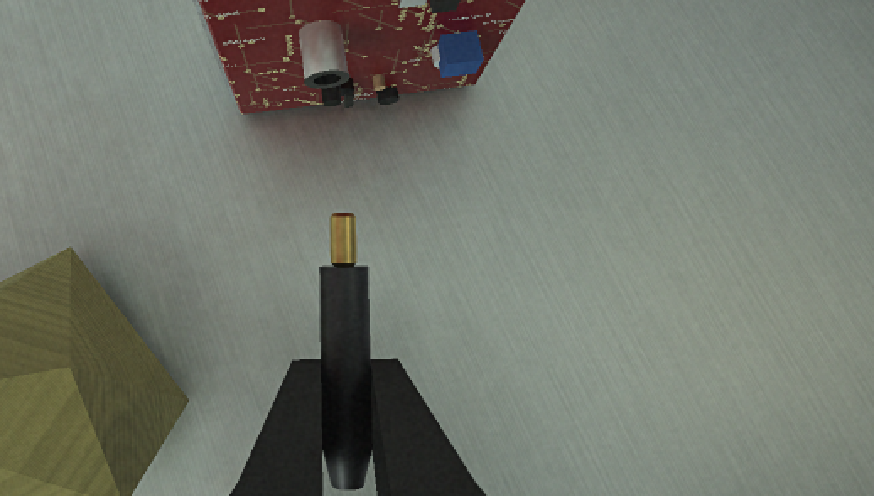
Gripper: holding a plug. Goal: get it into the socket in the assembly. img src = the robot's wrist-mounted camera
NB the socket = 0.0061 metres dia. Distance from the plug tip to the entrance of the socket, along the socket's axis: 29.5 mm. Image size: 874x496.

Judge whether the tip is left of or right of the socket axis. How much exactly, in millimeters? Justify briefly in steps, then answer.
Tip at [342, 212], socket at [326, 79]
Gap along the axis ≈ 29.5 mm
Pushed straight in, it lands at [324, 82]
Its miss has a component of 3.2 px left
Scale that way ≈ 4.53 px/mm
Offset = 3.2 / 4.53 = 0.7 mm
=> left, 0.7 mm
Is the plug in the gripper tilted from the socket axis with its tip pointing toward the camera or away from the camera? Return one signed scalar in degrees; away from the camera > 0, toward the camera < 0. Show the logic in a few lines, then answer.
If it were straight, the plug would be seen about 80° from end-on
It's seen about 89° from end-on
Its back end leans 89 - 80 = 9° away from the camera, so its tip points toward the camera
=> -9
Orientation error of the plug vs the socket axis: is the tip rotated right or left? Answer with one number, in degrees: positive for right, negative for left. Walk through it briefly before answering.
Tip at [342, 212]
50 mm back along its center line: [347, 468]
If it were straight, that would be at [380, 477]
The difference has a component of 32.6 px left
At about 5.22 px/mm, that's 32.6 / 5.22 = 6.2 mm
Its back end leans asin(6.2 / 50) = 7° that way, so its tip points right
=> 7
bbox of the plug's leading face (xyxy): [333, 212, 351, 213]
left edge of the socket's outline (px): [313, 81]
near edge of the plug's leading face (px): [342, 212]
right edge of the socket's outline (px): [340, 77]
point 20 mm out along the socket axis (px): [339, 167]
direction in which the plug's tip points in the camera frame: [-0.01, -0.99, 0.15]
